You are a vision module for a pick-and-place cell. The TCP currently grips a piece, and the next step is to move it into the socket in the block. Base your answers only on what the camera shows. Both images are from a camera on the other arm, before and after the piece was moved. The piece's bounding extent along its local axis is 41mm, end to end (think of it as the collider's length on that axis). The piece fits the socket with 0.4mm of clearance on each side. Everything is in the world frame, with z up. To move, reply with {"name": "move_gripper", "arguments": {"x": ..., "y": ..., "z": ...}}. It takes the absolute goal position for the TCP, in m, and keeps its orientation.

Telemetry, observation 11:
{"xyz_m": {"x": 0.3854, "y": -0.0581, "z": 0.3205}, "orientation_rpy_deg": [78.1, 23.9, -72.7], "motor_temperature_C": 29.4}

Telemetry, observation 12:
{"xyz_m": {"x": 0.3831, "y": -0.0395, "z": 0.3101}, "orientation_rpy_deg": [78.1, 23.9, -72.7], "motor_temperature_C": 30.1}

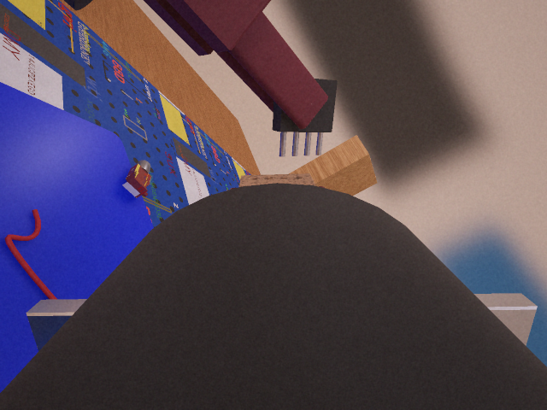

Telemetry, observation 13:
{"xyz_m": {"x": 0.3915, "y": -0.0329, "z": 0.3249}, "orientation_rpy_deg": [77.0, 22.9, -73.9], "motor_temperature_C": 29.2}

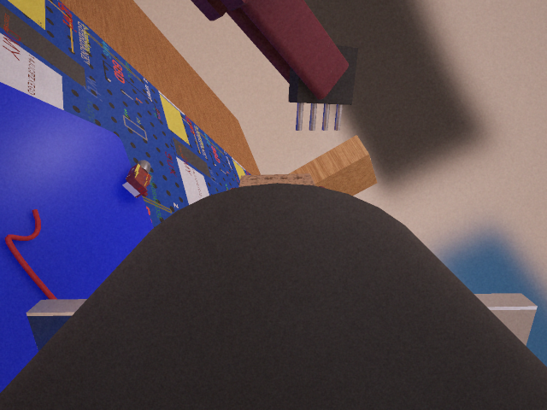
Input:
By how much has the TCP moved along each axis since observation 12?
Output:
{"x": 0.0084, "y": 0.0066, "z": 0.0148}
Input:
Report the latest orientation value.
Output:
[77.0, 22.9, -73.9]
